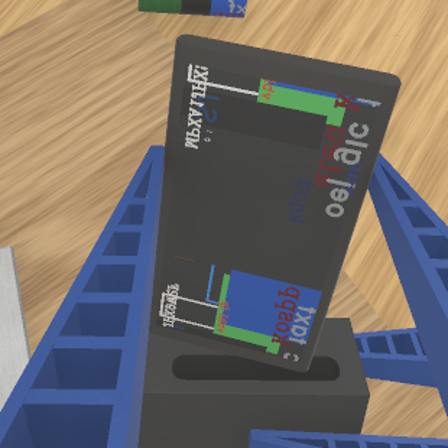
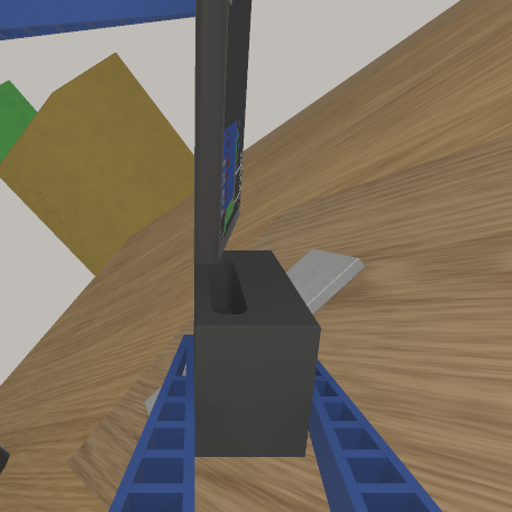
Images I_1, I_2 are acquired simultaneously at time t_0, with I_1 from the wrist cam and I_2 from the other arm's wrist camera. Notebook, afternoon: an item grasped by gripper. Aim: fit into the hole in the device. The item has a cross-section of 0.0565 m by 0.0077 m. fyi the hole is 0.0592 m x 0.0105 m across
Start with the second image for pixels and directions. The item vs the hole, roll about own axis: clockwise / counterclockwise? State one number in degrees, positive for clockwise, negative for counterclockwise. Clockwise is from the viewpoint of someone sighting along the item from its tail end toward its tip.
12
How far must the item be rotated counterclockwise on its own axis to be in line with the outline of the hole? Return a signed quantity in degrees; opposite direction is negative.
12
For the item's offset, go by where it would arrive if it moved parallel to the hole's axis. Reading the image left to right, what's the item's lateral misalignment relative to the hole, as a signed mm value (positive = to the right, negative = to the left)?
-2 mm
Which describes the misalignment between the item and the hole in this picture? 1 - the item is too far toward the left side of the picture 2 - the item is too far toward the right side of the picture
1
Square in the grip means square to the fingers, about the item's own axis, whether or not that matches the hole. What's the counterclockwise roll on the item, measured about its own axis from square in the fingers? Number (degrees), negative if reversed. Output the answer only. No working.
-12
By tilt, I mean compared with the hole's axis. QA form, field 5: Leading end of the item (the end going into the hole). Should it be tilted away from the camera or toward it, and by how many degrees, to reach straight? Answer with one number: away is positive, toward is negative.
-6°
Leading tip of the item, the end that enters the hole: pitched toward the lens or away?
Away
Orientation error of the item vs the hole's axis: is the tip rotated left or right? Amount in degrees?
left, 1°
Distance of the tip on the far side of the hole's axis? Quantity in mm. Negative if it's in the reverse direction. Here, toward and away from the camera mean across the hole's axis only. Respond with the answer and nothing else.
11
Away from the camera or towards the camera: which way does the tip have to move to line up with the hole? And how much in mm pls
towards, 11 mm
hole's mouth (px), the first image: [255, 367]
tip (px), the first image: [226, 344]
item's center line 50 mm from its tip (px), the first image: [250, 230]
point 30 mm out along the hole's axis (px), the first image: [260, 307]
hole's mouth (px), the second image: [224, 282]
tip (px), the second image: [219, 235]
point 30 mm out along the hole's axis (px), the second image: [227, 191]
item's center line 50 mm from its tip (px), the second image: [225, 71]
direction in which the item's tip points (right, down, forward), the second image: [-0.01, 0.86, 0.51]
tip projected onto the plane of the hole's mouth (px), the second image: [218, 273]
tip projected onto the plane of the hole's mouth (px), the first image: [225, 370]
